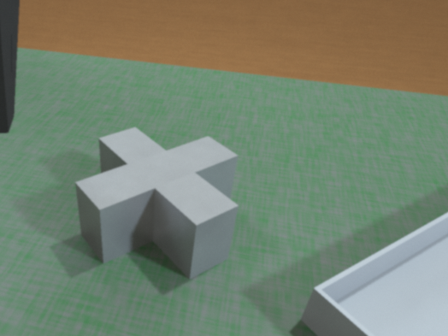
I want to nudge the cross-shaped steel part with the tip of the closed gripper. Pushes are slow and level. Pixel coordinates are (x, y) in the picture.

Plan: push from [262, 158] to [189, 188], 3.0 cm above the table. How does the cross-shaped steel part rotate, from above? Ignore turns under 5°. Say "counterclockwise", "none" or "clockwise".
clockwise

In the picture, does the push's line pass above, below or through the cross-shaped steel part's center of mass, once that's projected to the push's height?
Below it

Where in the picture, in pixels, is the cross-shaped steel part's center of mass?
[159, 195]
